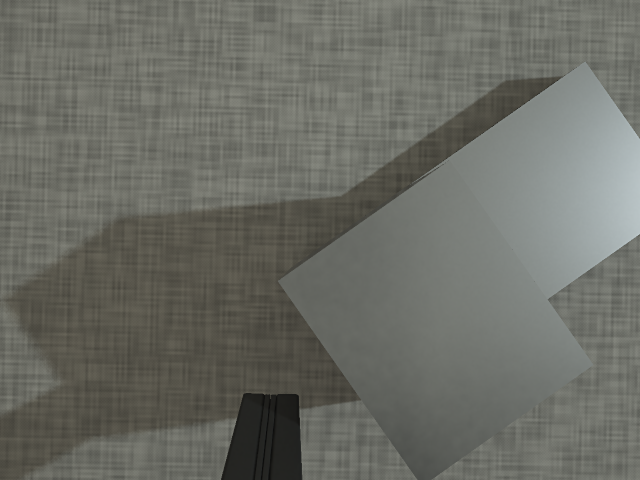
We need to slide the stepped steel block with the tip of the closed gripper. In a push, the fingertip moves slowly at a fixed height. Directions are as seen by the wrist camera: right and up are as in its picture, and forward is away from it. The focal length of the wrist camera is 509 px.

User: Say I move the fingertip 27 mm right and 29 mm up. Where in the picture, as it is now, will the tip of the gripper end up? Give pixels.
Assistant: (386, 291)

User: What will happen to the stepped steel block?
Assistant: It slides, and turns clockwise by about 10° (seen from above).

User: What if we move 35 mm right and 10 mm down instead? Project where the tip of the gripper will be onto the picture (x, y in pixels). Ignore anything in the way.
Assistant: (416, 451)

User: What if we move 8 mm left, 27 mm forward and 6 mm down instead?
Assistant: (252, 401)

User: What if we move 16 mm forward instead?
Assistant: (277, 390)

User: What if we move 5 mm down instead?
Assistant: (271, 430)
